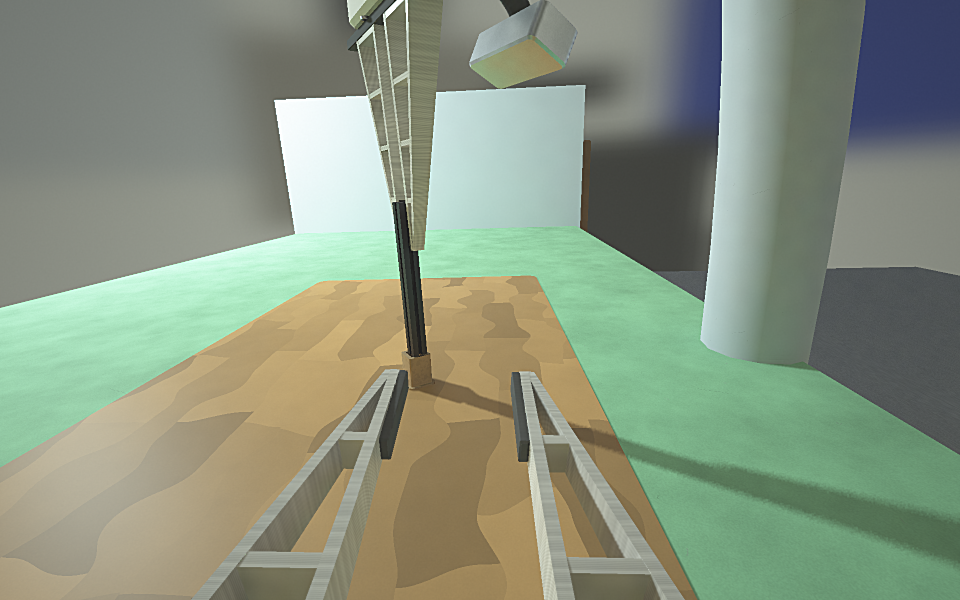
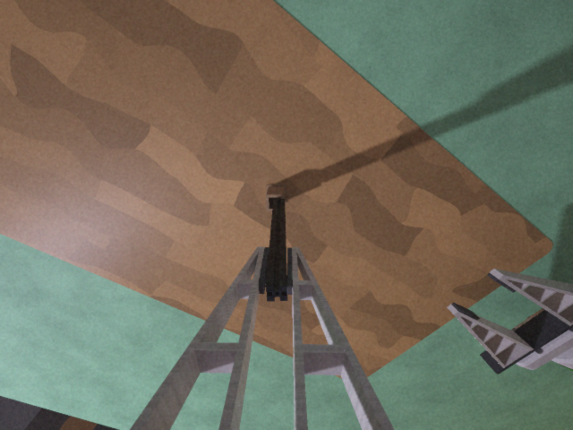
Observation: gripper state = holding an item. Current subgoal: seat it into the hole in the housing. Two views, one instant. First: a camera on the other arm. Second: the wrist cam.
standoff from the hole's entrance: 1.5 mm
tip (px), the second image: [279, 204]
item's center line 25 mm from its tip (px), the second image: [279, 217]

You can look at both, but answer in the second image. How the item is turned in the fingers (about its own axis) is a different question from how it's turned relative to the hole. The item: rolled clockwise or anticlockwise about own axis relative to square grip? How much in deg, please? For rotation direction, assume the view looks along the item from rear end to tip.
2.5 degrees anticlockwise
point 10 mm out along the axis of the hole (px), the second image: [274, 207]
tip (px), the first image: [417, 352]
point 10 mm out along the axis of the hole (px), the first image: [414, 339]

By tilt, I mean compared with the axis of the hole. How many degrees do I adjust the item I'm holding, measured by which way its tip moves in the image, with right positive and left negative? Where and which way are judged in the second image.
1.8°
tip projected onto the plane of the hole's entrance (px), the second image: [279, 203]
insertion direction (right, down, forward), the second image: [0.01, -0.44, 0.90]
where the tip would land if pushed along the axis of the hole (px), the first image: [417, 354]

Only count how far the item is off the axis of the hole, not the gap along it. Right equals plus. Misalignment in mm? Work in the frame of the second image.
4.0 mm

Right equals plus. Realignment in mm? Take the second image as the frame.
-4.0 mm
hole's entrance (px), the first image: [415, 353]
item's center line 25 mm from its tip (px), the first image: [414, 318]
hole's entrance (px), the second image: [274, 203]
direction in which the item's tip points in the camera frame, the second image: [-0.02, -0.46, 0.89]
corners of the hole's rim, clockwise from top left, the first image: [405, 352], [419, 348], [426, 353], [411, 357]

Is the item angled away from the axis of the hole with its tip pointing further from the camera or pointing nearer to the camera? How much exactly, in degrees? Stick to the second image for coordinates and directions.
1.5 degrees nearer
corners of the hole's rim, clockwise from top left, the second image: [268, 197], [281, 197], [281, 208], [268, 208]

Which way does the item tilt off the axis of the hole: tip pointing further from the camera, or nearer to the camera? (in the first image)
further

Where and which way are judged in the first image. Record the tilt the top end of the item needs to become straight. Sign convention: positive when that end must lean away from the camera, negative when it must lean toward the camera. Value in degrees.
2.1°
